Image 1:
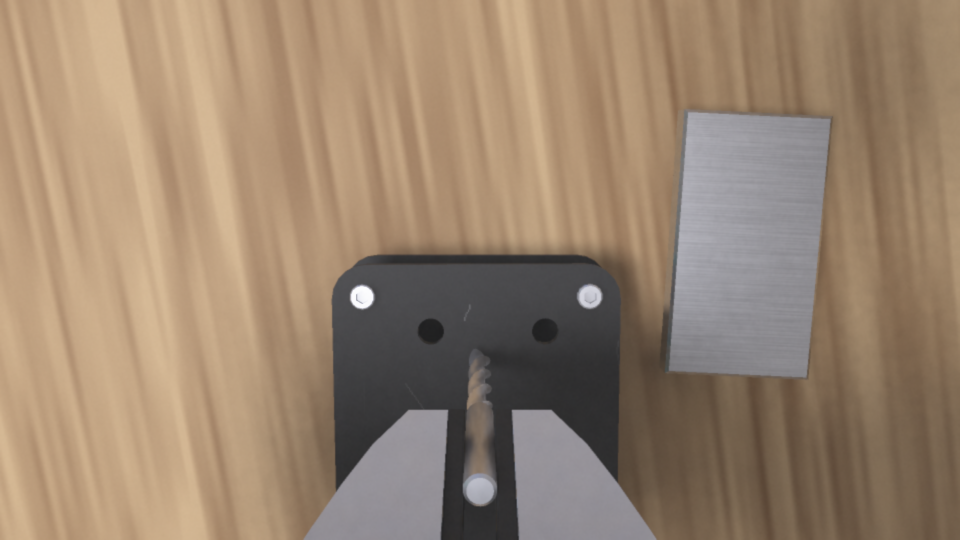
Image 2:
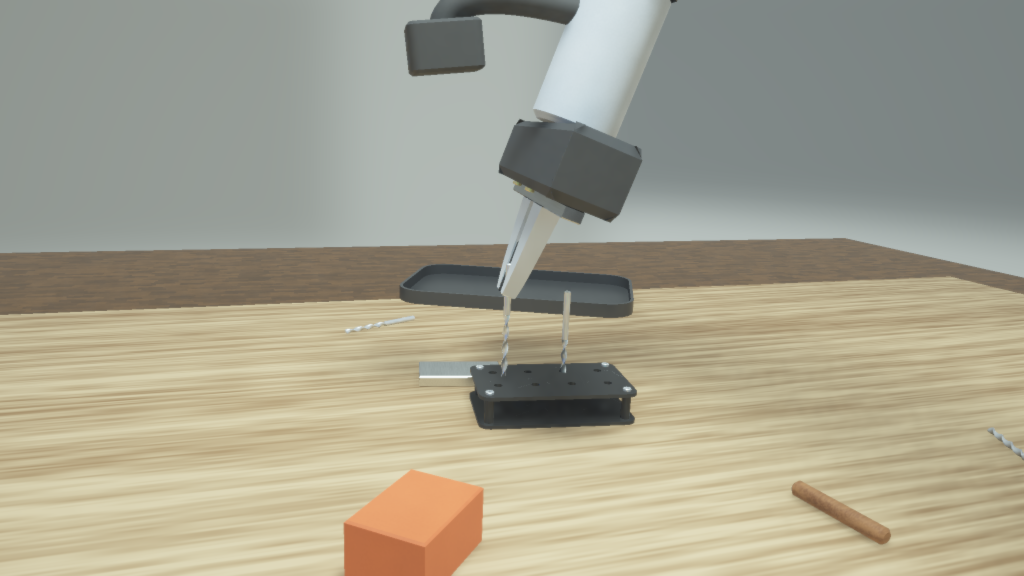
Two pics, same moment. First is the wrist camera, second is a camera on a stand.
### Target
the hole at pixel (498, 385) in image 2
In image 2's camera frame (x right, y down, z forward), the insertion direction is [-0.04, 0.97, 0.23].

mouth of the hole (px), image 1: (430, 331)
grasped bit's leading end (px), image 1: (479, 357)
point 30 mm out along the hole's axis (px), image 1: (419, 371)
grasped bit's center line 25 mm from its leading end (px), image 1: (479, 396)
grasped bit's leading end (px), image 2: (503, 375)
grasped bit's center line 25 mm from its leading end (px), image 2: (505, 331)
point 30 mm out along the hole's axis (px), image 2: (500, 330)
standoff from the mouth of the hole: 2 mm
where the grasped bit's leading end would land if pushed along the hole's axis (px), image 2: (503, 379)
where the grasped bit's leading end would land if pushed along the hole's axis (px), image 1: (479, 354)

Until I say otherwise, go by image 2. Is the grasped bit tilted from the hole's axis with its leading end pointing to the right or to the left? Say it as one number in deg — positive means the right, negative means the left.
-1

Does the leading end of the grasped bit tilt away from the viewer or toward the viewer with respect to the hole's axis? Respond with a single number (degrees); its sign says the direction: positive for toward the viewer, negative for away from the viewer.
0

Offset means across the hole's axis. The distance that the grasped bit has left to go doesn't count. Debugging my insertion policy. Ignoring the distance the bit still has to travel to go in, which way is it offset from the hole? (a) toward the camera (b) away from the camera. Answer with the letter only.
b

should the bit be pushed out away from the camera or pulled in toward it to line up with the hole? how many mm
pulled in toward the camera, 9 mm
